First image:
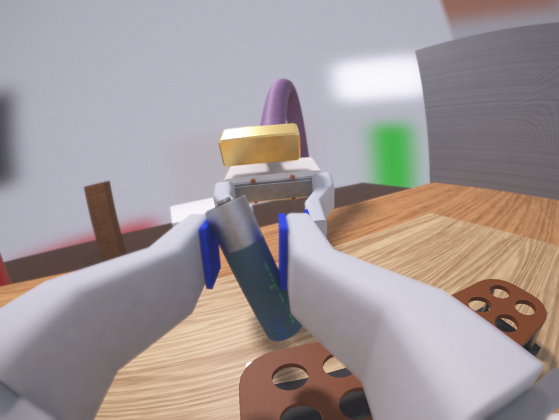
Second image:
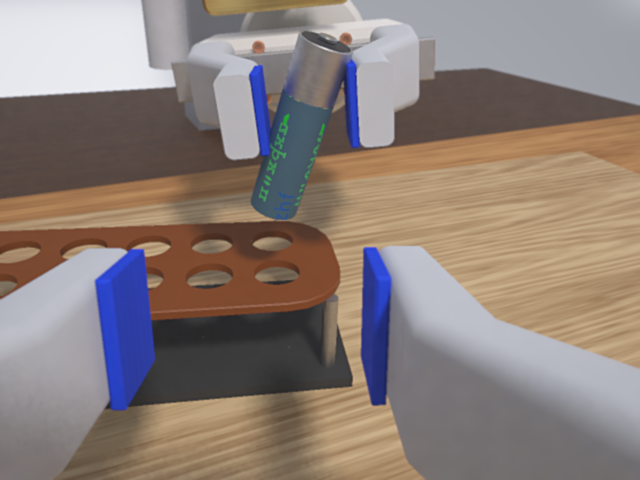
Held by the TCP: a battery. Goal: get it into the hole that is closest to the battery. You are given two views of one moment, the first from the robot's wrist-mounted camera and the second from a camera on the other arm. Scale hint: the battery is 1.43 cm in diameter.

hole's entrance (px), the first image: (289,376)
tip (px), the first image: (285,328)
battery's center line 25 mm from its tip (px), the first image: (256,272)
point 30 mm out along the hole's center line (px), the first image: (281,324)
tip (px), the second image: (273,207)
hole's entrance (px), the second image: (276,272)
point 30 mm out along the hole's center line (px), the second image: (276,188)
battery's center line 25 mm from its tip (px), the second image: (297,132)
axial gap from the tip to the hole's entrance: 25 mm
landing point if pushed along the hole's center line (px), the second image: (274,277)
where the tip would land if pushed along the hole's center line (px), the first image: (291,370)
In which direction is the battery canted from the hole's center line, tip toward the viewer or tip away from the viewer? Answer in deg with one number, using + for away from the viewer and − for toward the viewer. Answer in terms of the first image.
-7
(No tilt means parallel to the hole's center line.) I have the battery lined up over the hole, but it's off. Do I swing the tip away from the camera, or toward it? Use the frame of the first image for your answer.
Away from the camera.
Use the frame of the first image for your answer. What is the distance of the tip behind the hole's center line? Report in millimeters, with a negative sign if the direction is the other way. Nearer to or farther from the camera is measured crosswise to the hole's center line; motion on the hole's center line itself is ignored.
3
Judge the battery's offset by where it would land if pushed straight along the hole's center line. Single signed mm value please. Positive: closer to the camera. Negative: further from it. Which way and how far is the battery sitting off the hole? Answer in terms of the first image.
-3
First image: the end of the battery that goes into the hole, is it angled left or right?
right
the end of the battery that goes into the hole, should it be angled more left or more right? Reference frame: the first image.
left
